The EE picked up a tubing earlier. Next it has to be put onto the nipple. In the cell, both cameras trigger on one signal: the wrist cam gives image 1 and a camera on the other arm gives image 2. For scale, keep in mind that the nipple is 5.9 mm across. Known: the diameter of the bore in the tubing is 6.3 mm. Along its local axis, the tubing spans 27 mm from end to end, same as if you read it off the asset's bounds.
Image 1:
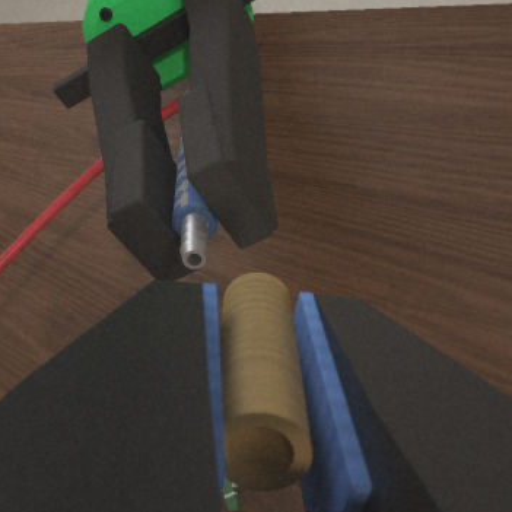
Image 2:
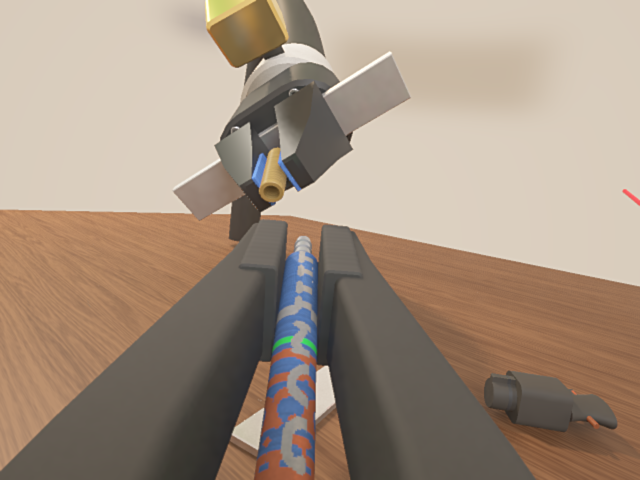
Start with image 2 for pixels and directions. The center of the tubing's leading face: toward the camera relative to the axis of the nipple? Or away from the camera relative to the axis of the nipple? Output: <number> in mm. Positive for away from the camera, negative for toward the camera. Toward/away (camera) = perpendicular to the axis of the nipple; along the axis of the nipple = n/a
-3.6

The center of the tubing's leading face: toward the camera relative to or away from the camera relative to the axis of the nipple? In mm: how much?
toward, 3.6 mm

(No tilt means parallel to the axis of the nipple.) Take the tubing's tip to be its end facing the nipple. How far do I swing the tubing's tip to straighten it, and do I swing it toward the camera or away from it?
10°, toward the camera

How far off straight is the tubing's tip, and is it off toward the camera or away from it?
10°, away from the camera
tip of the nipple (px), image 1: (194, 259)
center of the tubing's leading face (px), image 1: (257, 301)
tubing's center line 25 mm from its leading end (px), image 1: (260, 437)
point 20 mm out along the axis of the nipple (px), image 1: (192, 332)
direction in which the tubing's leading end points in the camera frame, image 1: [0.09, -0.33, 0.94]
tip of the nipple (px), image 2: (303, 241)
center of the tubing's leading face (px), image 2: (271, 192)
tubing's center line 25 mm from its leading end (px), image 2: (278, 159)
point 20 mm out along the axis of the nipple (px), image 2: (305, 213)
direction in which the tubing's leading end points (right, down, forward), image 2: [-0.02, 0.65, -0.76]
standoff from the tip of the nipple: 25.6 mm
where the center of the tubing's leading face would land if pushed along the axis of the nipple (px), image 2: (262, 225)
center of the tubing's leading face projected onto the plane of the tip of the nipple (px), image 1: (244, 210)

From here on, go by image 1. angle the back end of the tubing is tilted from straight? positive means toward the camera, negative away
+9°
